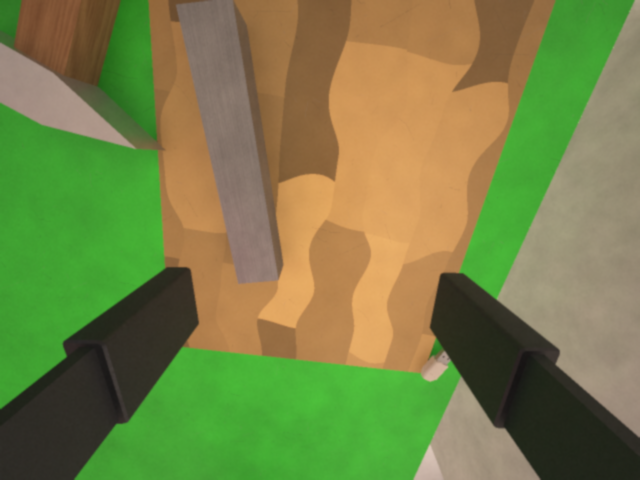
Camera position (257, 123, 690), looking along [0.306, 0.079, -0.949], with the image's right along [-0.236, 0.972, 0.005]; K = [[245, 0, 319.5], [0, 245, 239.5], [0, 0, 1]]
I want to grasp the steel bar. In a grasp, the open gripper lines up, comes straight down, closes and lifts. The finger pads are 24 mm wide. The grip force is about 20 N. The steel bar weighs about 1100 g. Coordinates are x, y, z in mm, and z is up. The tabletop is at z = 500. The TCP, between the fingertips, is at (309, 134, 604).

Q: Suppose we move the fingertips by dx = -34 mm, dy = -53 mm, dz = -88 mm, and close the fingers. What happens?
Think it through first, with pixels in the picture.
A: Open fingertips: (182, 168) and (323, 172)
Their height above the table: 16 mm
Way in: clear.
The fingers overlap it by 12 mm from their tips.
Width at the pads: 31 mm
Once gripped, the pads press on it about 5° from head-on.
Weight: about 1100 g
Center of mass: (242, 164), 4 mm horizontally from the middle of where it's gripped
The pads can hold that.
Answer: It's held firmly, and lifts cleanly.
